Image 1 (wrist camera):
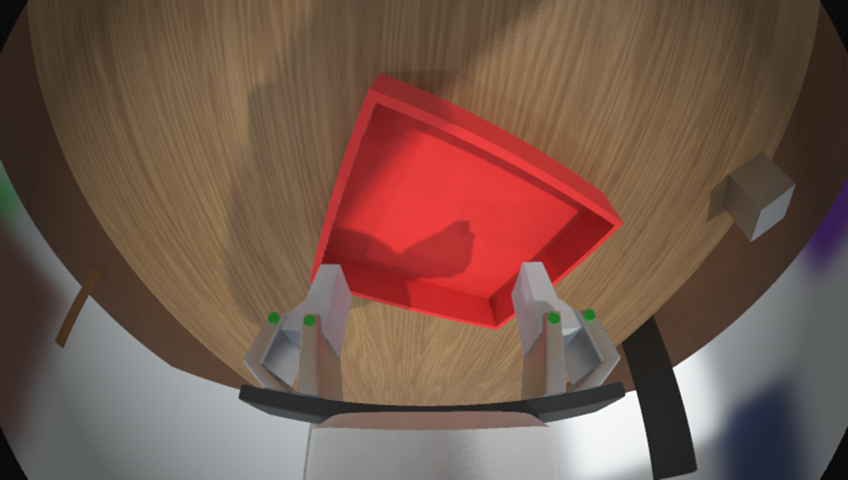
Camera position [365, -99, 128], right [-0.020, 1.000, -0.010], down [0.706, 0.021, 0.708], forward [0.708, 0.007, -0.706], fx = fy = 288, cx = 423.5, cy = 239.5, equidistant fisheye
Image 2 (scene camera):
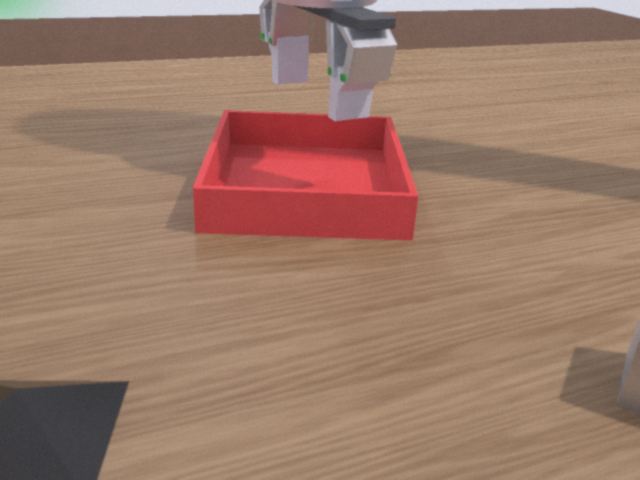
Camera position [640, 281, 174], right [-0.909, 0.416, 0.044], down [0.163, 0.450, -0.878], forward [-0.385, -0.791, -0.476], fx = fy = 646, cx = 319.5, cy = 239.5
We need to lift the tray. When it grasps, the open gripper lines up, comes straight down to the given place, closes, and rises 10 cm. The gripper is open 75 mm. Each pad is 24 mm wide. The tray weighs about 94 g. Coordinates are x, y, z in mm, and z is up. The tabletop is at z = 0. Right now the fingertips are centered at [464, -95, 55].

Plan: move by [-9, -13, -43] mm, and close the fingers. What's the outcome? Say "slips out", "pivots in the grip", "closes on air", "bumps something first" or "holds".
bumps something first

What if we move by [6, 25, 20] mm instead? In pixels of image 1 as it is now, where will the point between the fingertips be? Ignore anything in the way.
[492, 330]

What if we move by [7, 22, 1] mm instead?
[479, 292]

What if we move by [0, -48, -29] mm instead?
[337, 233]

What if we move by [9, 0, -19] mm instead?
[430, 261]

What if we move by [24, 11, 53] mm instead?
[456, 418]

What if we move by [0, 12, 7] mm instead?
[461, 295]

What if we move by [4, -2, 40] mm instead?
[424, 376]

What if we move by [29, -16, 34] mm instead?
[394, 377]
